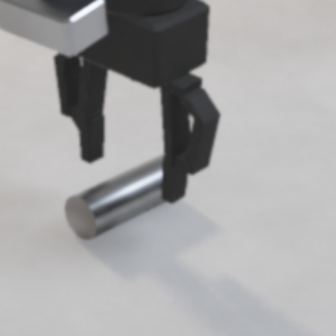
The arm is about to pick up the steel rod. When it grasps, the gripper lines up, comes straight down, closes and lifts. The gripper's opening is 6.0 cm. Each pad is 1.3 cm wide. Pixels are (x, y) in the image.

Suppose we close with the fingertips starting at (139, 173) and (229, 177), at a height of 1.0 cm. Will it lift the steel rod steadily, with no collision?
No.
